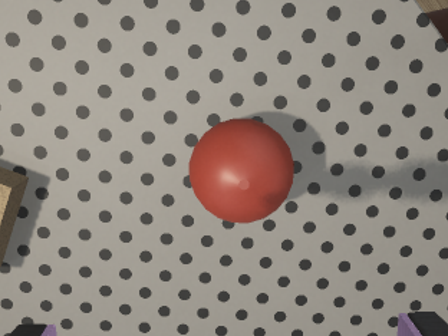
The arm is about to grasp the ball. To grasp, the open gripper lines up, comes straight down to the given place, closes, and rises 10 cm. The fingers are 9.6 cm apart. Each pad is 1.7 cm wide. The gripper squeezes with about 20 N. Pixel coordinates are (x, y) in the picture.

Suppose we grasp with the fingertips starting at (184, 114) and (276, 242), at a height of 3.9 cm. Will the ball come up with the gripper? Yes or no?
Yes
